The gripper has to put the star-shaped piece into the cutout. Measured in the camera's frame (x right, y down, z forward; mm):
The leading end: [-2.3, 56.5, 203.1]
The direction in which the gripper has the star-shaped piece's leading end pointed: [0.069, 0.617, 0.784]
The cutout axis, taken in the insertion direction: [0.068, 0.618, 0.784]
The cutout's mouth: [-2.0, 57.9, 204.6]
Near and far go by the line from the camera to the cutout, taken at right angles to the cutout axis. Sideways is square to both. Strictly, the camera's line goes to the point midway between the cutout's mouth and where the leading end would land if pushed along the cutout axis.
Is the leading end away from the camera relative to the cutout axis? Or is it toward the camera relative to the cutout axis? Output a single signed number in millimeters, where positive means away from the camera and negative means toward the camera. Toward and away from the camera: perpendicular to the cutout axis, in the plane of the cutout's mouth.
0.1
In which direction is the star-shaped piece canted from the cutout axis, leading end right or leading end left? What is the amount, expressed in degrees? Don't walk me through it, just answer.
0 deg
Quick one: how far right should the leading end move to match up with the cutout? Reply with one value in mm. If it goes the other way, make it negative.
0.1
